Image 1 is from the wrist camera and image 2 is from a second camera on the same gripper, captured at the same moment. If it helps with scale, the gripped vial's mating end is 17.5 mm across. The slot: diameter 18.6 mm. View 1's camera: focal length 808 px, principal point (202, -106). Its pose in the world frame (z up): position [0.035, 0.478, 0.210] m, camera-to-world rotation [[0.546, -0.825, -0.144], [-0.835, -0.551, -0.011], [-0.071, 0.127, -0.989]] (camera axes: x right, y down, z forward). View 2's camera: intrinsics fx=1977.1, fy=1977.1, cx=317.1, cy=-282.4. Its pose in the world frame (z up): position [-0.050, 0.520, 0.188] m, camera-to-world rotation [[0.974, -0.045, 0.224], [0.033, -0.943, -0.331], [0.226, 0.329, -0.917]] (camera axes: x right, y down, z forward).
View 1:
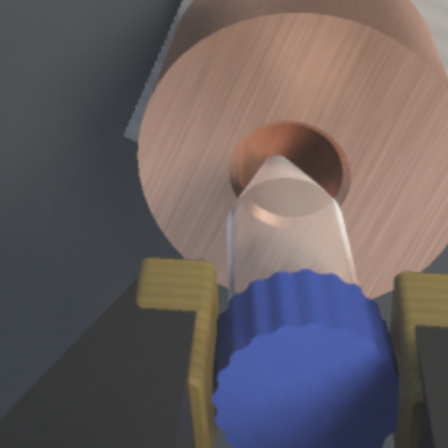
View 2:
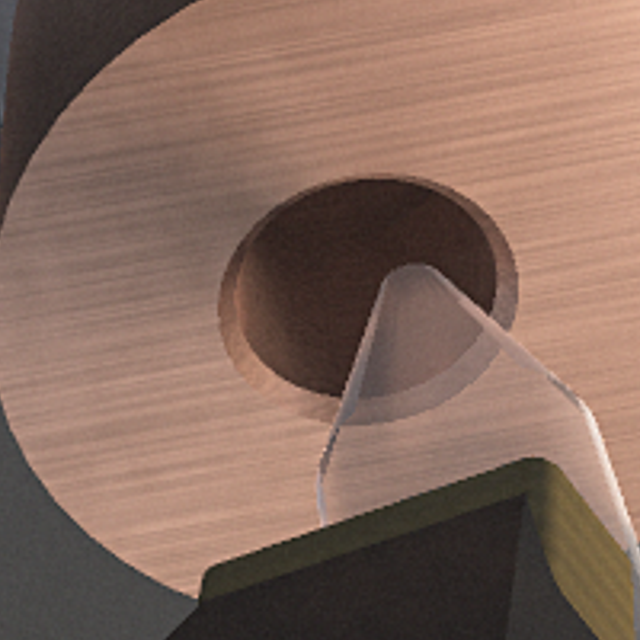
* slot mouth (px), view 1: (289, 175)
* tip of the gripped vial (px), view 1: (277, 166)
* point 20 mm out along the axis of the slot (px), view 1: (287, 252)
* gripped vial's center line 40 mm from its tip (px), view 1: (302, 360)
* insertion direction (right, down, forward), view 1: [0.12, -0.24, 0.96]
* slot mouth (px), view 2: (369, 302)
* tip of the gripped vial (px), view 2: (412, 288)
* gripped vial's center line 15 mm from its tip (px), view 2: (456, 462)
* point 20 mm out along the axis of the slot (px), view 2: (410, 510)
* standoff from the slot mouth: 3.9 mm
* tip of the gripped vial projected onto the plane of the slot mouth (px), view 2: (404, 253)
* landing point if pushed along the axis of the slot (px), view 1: (277, 154)
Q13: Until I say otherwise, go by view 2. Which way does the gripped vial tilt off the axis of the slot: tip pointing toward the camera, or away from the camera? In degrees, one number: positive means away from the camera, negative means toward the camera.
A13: -6
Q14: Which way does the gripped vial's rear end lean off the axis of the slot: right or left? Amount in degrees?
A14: right, 1 degree
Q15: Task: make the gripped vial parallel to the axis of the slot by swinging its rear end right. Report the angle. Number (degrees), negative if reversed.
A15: -1
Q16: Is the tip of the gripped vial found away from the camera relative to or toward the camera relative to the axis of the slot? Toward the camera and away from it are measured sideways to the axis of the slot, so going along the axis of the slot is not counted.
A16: toward
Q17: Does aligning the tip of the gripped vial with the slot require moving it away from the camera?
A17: yes
